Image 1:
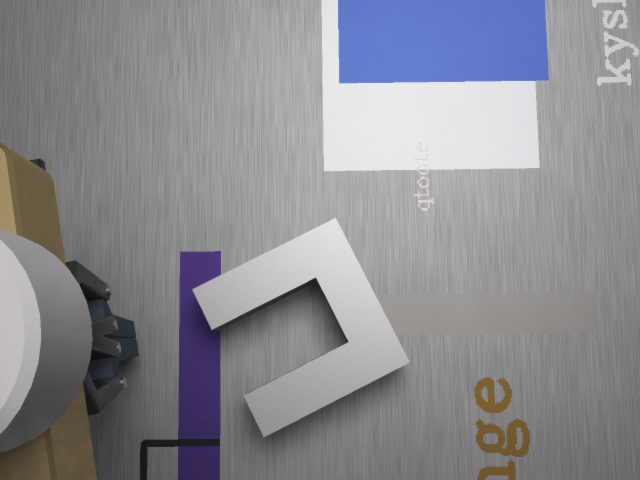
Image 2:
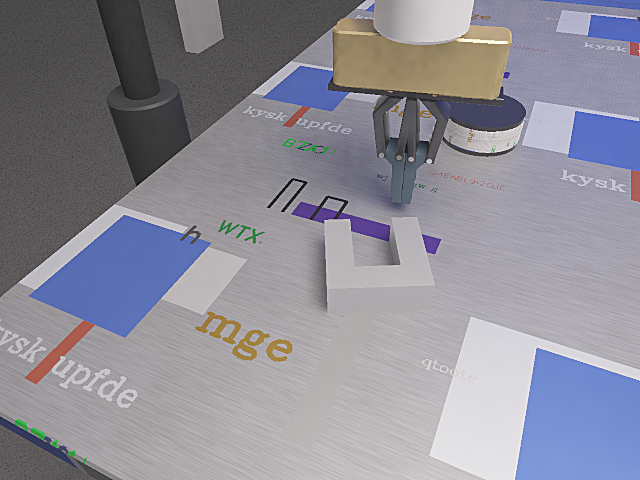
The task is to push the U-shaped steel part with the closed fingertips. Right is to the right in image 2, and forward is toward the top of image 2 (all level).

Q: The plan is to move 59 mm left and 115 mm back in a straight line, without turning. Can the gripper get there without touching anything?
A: No
